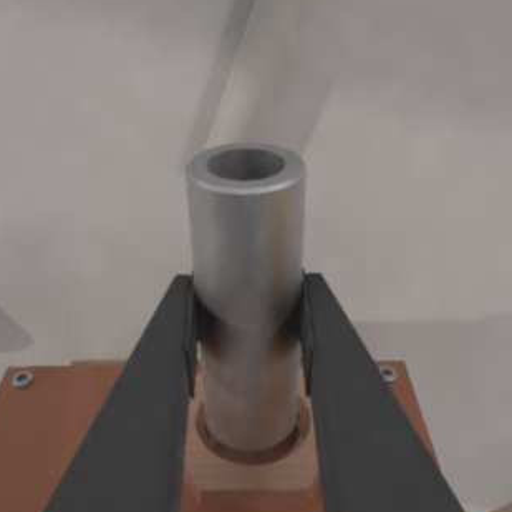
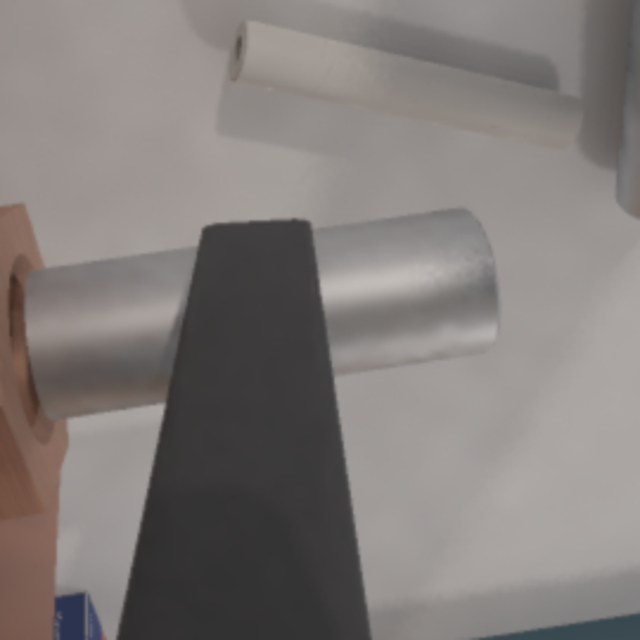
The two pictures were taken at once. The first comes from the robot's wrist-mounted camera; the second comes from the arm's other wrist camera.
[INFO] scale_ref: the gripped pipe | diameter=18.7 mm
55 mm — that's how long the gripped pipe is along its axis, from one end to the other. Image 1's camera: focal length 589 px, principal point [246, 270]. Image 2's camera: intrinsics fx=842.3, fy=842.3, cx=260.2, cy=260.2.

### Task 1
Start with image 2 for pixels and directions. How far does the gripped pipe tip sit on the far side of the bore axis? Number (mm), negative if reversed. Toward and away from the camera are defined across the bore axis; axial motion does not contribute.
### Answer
0
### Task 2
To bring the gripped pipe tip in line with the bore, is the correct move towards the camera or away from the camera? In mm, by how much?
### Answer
0 mm
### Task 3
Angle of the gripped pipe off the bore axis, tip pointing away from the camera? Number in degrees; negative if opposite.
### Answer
0
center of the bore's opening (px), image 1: [252, 417]
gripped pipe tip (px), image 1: [250, 413]
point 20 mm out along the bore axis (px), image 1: [252, 343]
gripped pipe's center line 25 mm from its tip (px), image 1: [248, 317]
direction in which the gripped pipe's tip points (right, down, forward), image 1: [0.02, 0.83, 0.55]
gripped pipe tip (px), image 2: [44, 344]
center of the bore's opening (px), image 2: [34, 348]
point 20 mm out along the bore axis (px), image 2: [195, 324]
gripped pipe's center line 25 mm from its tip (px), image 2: [244, 314]
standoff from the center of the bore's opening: 1 mm
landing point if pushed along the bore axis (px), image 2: [33, 346]
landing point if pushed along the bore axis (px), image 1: [250, 418]
